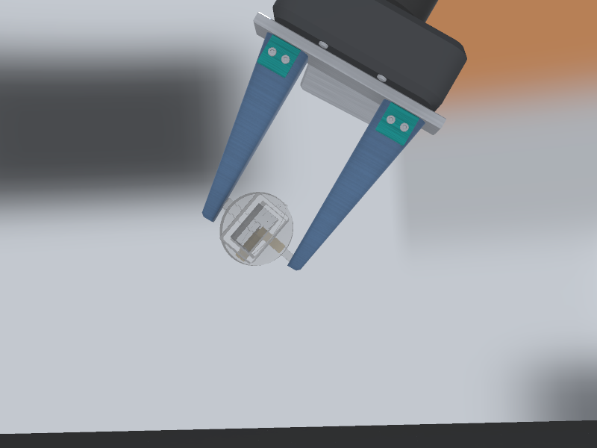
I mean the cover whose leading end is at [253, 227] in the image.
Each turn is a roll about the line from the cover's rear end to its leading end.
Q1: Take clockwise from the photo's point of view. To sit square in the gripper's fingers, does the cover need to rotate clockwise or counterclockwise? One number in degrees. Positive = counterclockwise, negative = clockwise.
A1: 10.2
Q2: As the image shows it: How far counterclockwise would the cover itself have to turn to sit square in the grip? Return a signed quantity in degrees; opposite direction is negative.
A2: 10.2
